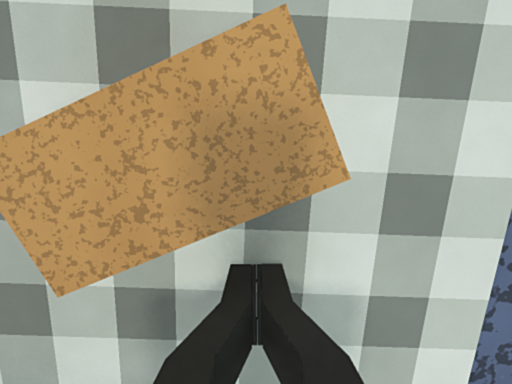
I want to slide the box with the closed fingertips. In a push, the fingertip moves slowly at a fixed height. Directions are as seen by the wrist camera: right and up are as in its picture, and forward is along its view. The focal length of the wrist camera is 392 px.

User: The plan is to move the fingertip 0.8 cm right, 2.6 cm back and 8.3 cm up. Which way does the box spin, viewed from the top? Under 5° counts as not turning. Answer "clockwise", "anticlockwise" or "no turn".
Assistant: anticlockwise

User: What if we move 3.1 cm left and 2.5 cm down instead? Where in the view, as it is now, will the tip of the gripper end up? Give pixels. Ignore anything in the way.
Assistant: (185, 341)

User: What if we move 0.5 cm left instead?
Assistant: (245, 285)
